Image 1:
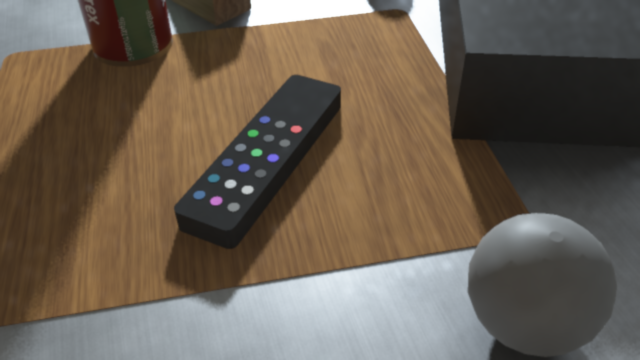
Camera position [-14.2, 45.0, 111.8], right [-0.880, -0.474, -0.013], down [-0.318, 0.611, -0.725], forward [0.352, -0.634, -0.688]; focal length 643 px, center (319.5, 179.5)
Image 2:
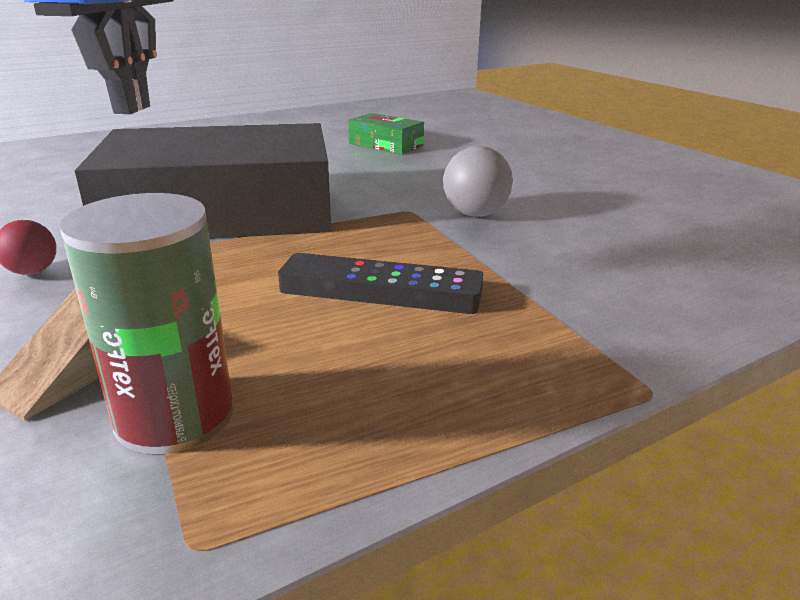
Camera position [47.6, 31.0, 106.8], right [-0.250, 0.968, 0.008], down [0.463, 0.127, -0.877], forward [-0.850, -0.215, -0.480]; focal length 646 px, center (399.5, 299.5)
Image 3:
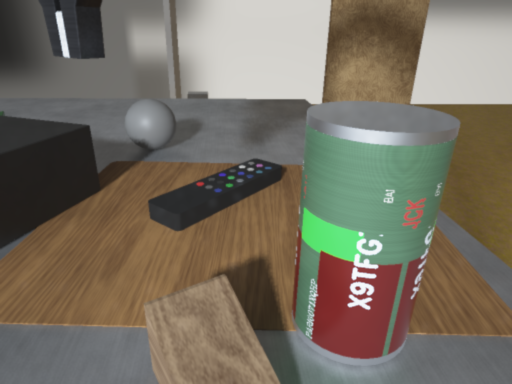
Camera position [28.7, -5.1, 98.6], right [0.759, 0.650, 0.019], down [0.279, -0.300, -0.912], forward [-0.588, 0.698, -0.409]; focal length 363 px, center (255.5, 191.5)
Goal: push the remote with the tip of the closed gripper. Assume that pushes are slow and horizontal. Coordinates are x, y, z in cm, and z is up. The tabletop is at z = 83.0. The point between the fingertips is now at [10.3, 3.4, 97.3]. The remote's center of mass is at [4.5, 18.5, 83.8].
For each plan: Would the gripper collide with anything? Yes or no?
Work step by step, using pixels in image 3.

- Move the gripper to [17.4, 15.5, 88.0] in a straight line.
Path of the gripper's tip: [79, 56] to [322, 197]
Height above the table: 14.3 cm to 5.0 cm
After 12.8 cm, a finger hits the can at [329, 102].
Answer: Yes
